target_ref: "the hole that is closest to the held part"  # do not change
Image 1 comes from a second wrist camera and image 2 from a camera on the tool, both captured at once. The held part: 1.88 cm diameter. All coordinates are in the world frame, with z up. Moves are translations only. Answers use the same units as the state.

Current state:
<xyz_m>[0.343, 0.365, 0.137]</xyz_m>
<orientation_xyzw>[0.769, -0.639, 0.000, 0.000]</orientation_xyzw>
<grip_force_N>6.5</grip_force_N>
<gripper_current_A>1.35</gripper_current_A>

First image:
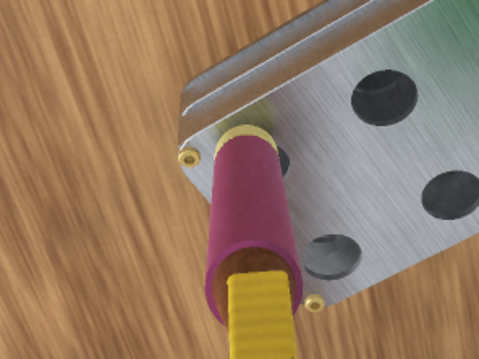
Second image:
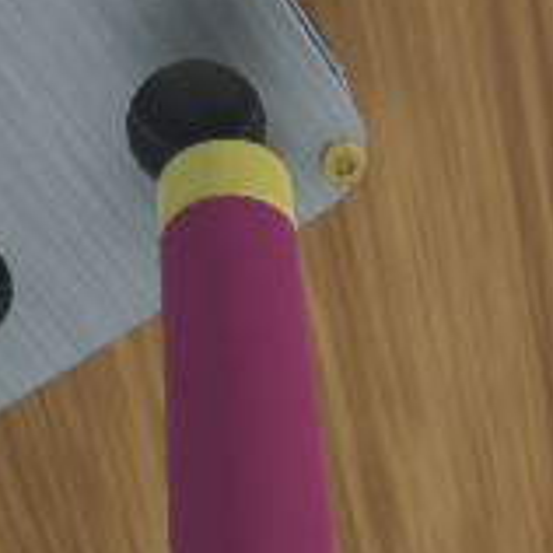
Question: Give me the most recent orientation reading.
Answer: [0.769, -0.639, 0.000, 0.000]

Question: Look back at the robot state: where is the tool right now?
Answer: [0.343, 0.365, 0.137]
